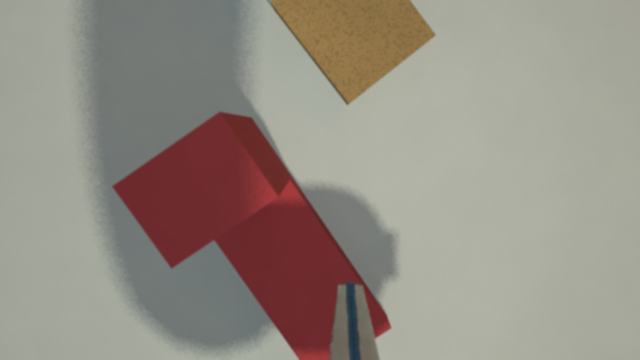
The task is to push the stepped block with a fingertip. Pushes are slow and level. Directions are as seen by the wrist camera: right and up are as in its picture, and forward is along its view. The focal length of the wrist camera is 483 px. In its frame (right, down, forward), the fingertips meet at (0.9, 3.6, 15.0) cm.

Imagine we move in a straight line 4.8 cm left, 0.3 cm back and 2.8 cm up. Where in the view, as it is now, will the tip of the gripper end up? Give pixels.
(193, 206)

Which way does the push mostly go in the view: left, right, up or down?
left

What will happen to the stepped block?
It slides along with almost no turn.

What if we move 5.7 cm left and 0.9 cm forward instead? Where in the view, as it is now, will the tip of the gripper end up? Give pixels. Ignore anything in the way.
(175, 289)

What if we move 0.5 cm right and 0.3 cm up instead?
(364, 285)
